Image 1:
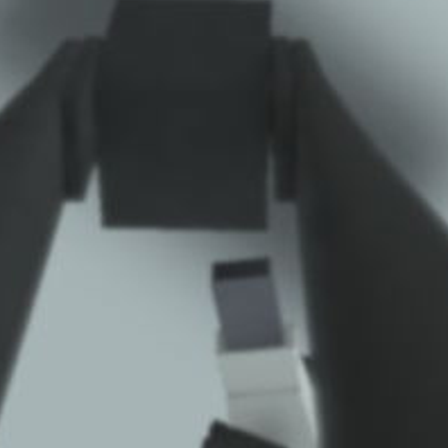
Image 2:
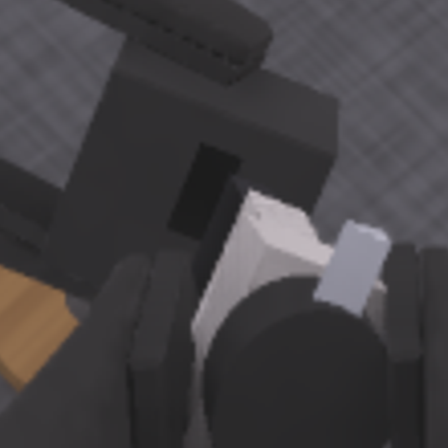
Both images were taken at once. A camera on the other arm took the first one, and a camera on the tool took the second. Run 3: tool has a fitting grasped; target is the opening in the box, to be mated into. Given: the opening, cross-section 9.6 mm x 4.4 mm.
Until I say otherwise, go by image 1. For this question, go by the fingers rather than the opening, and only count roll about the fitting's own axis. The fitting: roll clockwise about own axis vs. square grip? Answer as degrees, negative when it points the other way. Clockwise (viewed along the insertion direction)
25.4
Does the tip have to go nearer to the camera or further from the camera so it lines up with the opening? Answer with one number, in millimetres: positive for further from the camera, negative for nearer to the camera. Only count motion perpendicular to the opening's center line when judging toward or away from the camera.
-2.1
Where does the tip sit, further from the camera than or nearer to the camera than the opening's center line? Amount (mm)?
Further, 2.1 mm
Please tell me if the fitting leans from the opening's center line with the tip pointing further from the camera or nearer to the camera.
Nearer
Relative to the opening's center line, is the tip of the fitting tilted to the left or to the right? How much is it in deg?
Left, 8.2°
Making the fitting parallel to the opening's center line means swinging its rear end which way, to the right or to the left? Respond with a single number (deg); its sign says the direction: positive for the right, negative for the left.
-8.2
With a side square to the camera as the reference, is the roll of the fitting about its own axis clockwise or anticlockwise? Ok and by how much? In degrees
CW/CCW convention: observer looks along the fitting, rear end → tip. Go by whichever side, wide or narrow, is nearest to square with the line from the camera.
Anticlockwise, 9.7°
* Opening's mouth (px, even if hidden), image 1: (209, 173)
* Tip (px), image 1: (240, 269)
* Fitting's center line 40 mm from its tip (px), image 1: (275, 434)
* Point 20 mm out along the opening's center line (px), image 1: (212, 282)
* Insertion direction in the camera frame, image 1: [0.00, -0.88, -0.47]
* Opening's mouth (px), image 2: (204, 193)
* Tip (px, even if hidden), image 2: (231, 227)
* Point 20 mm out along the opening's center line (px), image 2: (189, 259)
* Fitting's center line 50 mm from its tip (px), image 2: (297, 394)
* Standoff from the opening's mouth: 19.4 mm
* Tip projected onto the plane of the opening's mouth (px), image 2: (242, 166)
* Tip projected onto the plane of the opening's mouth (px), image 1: (239, 164)
